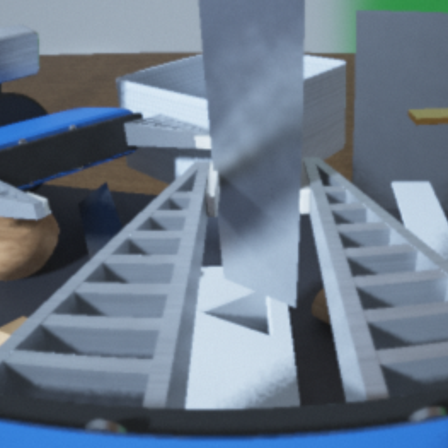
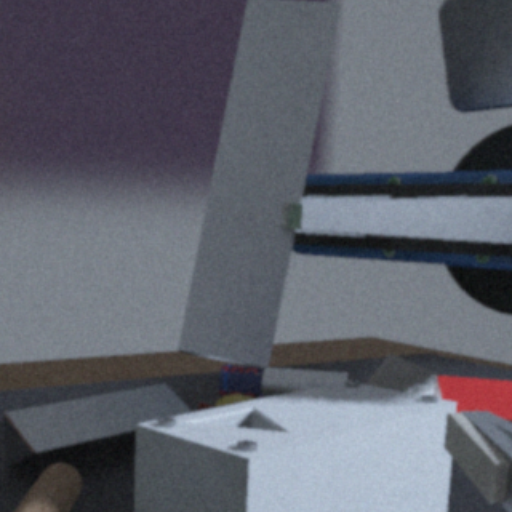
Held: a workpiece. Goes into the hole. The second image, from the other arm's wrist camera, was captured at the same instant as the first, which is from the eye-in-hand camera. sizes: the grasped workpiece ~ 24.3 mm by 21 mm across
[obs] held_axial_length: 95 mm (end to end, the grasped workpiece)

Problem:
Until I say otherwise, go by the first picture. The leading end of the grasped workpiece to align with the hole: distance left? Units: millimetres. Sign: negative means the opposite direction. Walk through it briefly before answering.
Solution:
Lower end at (269, 278), hole at (246, 309)
Gap along the axis ≈ 14.1 mm
Pushed straight in, it lands at (270, 312)
Its miss has a component of 24.5 px right
Scale that way ≈ 3.09 px/mm
Offset = 24.5 / 3.09 = 7.9 mm
So: +7.9
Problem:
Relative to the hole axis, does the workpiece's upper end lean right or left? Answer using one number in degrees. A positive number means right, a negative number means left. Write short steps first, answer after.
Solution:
Lower end at (269, 278)
50 mm back along its center line: (267, 146)
If it were straight, that would be at (265, 125)
The difference has a component of 0.5 px right
At about 3.91 px/mm, that's 0.5 / 3.91 = 0.1 mm
Its upper end leans asin(0.1 / 50) = 0° that way
So: 0
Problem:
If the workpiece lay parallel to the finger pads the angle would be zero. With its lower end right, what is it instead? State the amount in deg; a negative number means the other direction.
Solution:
0
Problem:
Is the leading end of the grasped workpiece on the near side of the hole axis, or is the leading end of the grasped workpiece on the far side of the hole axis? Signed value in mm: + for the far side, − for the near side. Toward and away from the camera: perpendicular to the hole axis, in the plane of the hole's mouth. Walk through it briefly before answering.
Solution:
The first picture: lower end at (269, 278), hole at (246, 309)
The second picture: lower end at (227, 361), hole at (242, 420)
Let g be the gap along the axis, d the offset away from the first picture's camera, and s the offset to the right in the first picture
s ≈ 7.9 mm
In the first picture it looks 9.2 mm out along the axis: 0.76 g + 0.65 d - 0.02 s = 9.2
In the second picture it looks 15.3 mm out along the axis: 0.97 g - 0.18 d + 0.16 s = 15.3
Solving: g = 14.1 mm, d = -2.1 mm
So: -2.1
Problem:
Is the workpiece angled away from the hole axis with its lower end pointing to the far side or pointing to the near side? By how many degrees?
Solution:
13 degrees to the far side
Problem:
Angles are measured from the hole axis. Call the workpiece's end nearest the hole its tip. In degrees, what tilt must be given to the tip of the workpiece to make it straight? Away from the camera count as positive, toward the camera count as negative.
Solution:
-13°
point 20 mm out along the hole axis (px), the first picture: (243, 259)
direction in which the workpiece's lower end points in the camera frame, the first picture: [0.03, 0.84, 0.54]
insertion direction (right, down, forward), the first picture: [0.04, 0.94, 0.33]
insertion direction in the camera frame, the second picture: [-0.02, 0.98, 0.17]
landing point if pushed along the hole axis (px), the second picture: (225, 413)
